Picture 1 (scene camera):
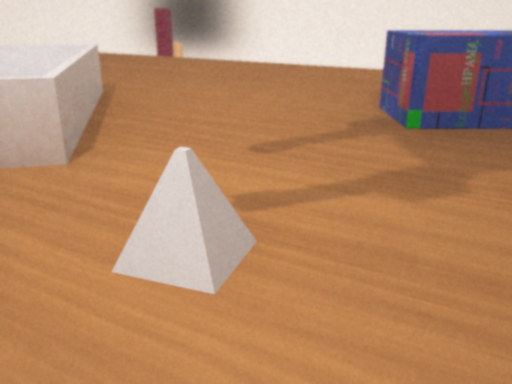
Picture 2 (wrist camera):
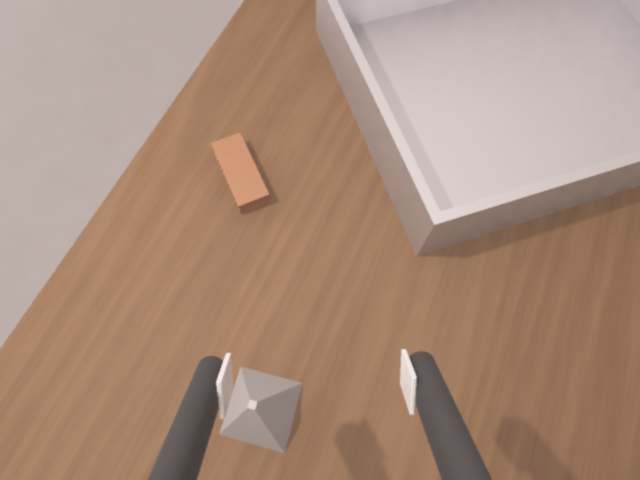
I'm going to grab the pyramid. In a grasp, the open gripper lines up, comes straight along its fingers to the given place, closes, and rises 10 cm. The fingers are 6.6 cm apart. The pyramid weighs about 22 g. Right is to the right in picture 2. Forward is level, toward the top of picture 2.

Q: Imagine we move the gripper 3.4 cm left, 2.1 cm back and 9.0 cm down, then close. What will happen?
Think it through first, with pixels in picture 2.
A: Open fingertips: (196, 428) and (314, 426)
Their height above the table: 1.4 cm
Way in: clear.
The fingers overlap it by 0.9 cm from their tips.
They meet a corner or a slope.
That's too steep for friction to hold.
Answer: It slips out as the fingers close.
